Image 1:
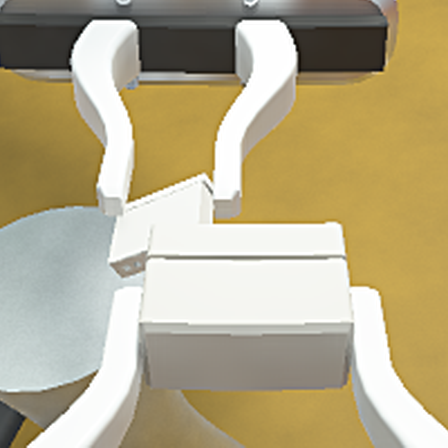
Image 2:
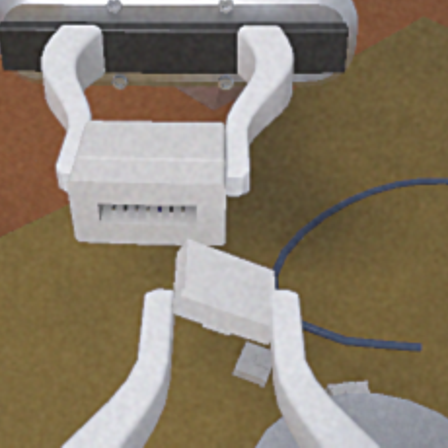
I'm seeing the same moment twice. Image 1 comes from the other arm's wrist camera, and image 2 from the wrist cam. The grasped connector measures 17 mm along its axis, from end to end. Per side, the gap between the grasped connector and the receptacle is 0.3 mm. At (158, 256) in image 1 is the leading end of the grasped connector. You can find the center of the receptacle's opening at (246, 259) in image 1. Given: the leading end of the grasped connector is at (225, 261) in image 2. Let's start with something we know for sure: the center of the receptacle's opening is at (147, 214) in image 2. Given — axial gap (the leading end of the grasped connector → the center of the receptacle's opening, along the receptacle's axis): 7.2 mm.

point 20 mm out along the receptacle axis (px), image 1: (246, 189)
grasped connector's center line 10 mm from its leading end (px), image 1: (163, 222)
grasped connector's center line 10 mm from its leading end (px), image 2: (226, 296)
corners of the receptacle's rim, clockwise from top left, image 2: (97, 203), (196, 205), (197, 225), (100, 222)
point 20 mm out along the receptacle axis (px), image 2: (138, 282)
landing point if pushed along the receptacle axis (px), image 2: (225, 238)
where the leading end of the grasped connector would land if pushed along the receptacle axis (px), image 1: (155, 283)

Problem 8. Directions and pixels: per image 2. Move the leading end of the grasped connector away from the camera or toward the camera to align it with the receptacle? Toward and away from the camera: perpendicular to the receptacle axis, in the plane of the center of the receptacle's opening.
toward

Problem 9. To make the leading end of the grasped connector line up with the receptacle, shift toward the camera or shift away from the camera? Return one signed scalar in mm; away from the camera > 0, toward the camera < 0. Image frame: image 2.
-6

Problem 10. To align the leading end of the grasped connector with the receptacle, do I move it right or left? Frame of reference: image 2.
left

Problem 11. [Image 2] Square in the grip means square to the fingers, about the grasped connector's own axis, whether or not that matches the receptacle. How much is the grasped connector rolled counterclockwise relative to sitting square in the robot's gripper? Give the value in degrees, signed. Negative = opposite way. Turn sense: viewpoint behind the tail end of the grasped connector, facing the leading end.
-28.6

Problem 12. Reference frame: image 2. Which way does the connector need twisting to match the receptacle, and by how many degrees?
Counterclockwise, 28.6°

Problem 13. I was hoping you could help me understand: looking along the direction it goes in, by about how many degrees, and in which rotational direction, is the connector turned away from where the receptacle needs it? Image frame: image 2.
28.6° clockwise
